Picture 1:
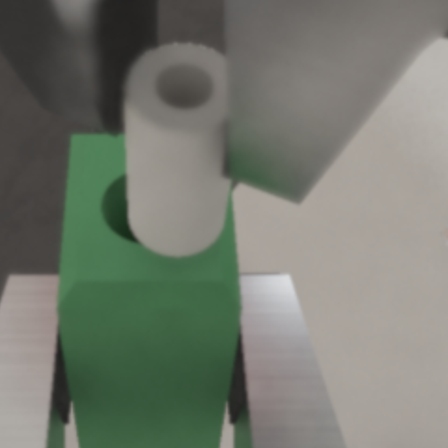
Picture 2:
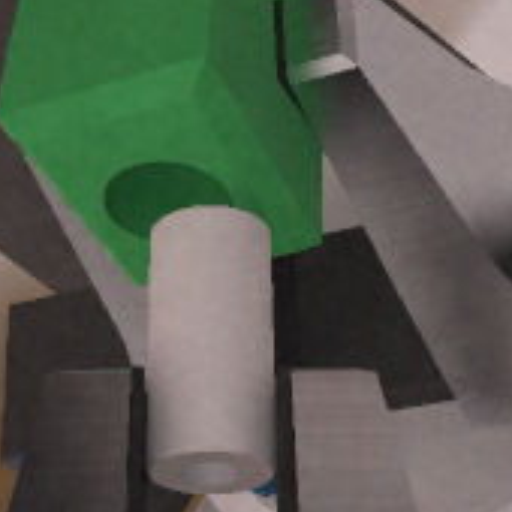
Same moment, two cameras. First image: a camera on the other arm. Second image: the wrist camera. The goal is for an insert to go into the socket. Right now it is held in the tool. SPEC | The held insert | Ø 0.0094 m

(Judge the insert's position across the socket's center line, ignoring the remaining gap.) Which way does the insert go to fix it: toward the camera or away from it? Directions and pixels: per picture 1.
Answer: Away from the camera, 2.7 mm.
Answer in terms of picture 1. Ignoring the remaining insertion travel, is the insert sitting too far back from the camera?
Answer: No.
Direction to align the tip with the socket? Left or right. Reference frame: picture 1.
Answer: left
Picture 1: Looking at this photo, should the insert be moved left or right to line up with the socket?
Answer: It should be moved left.
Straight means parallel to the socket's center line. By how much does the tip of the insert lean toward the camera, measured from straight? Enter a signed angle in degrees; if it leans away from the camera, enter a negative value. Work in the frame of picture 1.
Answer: -8°
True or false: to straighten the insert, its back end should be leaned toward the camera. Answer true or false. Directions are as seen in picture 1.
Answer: false
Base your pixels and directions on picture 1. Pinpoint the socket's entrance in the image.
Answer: (150, 205)
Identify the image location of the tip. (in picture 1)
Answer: (176, 214)
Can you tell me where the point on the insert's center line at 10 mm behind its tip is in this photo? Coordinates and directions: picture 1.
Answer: (180, 155)
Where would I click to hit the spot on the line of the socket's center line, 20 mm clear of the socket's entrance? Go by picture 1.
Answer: (150, 53)
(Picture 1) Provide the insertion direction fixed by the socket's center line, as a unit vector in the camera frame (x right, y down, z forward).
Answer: [0.00, 0.65, 0.76]
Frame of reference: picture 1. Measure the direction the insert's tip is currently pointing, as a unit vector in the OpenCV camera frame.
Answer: [0.00, 0.54, 0.84]
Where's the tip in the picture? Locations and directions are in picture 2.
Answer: (210, 237)
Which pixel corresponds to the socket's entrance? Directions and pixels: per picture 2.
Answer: (167, 204)
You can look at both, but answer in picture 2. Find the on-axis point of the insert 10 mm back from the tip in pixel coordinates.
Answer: (210, 352)
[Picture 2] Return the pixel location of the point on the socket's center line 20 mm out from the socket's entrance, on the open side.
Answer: (145, 426)
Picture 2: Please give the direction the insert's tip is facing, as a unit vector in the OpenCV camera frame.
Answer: [0.01, -0.86, 0.50]
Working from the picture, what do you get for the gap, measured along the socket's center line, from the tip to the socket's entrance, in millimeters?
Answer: 2.0
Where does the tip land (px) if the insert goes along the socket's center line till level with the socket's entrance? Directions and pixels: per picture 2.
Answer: (211, 217)
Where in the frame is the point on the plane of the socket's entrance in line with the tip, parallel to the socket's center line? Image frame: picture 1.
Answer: (176, 226)
